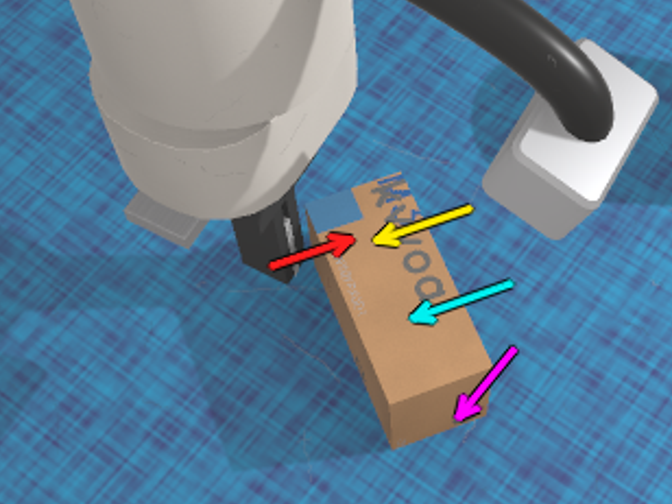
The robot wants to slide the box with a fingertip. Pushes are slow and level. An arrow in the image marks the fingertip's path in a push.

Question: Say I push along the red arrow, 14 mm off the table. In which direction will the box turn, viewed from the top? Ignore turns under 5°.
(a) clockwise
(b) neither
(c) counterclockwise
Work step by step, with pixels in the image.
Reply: The push goes from (272, 266) to (350, 239).
In the image, it goes mostly right.
The center of mass is at (396, 311). Projected to the push's height, it's at (397, 319).
The push's line passes above the center of mass.
Pushing right, above the center of mass, turns it clockwise.
Answer: a
